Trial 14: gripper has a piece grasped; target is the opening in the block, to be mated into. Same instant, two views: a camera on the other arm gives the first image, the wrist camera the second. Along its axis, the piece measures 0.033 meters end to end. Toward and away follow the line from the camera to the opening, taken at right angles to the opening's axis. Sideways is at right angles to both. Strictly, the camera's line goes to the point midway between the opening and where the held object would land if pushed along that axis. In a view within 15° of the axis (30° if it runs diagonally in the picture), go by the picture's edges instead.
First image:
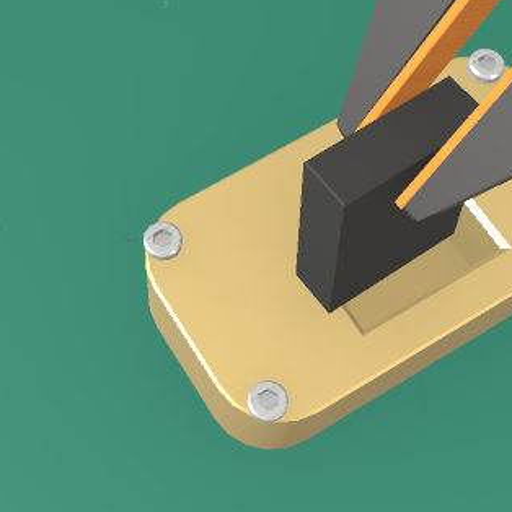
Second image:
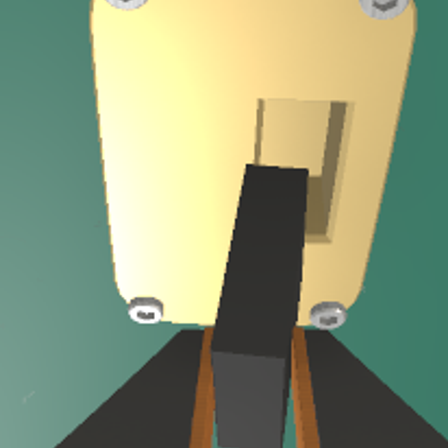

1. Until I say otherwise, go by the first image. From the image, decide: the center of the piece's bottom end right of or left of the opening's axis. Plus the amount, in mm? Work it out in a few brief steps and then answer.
Leading end at (375, 254), opening at (414, 259)
Gap along the axis ≈ 3.9 mm
Pushed straight in, it lands at (371, 263)
Its miss has a component of 36.9 px left
Scale that way ≈ 5.91 px/mm
Offset = 36.9 / 5.91 = 6.2 mm
So: 6.2 mm left

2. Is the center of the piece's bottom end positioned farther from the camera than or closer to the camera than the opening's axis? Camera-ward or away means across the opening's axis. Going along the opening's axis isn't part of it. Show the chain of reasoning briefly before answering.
The first image: leading end at (375, 254), opening at (414, 259)
The second image: leading end at (275, 225), opening at (298, 177)
Let g be the gap along the axis, d the offset away from the first image's camera, and s the offset to the right in the first image
s ≈ -6.2 mm
In the first image it looks -2.2 mm out along the axis: 0.44 g + 0.9 d + 0.03 s = -2.2
In the second image it looks 7.3 mm out along the axis: 0.71 g - 0.64 d - 0.3 s = 7.3
Solving: g = 3.9 mm, d = -4.2 mm
So: Closer

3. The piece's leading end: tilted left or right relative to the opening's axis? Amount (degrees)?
6 degrees right

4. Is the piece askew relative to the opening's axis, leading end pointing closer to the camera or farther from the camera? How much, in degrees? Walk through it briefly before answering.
If it were straight, the piece would be seen about 26° from end-on
It's seen about 31° from end-on
Its back end leans 31 - 26 = 5° farther from the camera, so its leading end points closer to the camera
So: 5 degrees closer

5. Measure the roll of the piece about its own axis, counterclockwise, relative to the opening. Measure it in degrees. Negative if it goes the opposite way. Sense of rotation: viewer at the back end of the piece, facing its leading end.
3
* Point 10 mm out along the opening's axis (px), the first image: (426, 234)
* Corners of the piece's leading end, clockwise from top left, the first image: (295, 275), (418, 197), (453, 234), (329, 314)
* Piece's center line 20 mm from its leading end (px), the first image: (388, 188)
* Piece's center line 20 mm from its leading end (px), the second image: (260, 329)
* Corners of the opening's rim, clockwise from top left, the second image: (264, 104), (347, 106), (326, 239), (254, 238)
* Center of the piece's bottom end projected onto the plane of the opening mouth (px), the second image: (275, 207)

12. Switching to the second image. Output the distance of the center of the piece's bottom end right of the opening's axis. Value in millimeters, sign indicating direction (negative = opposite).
-3.8
